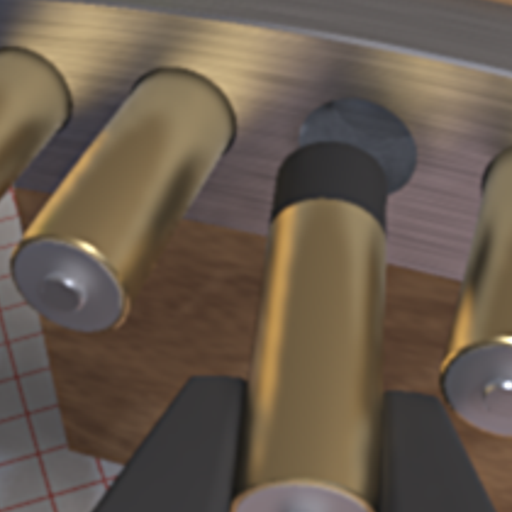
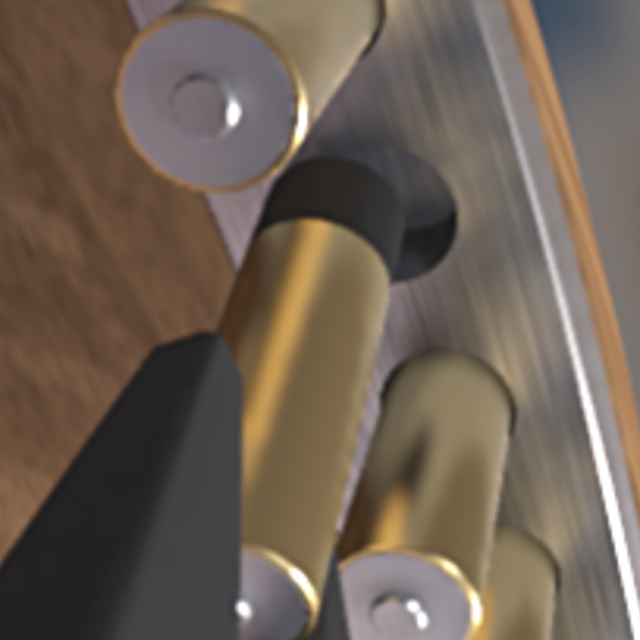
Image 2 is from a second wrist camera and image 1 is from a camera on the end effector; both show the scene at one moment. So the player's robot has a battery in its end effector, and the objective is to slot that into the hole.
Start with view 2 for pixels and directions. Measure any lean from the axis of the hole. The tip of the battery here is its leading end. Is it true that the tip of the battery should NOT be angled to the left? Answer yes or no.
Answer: yes
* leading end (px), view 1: (331, 183)
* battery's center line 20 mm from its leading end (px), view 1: (322, 294)
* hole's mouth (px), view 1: (357, 150)
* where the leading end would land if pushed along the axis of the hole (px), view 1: (336, 171)
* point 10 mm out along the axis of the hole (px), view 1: (338, 194)
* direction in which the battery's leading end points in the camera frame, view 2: [0.23, -0.75, 0.62]
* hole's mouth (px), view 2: (383, 216)

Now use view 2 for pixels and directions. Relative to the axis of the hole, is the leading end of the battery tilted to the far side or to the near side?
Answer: near side

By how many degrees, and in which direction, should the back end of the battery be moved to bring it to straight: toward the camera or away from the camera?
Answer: 10°, toward the camera
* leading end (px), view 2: (335, 213)

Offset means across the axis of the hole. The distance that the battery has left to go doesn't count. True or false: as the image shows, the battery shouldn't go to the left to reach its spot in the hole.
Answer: True

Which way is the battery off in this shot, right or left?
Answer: It's off to the left.
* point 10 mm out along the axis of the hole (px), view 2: (367, 255)
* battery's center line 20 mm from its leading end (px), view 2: (298, 338)
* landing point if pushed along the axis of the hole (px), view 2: (340, 203)
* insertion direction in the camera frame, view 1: [0.28, -0.77, 0.58]
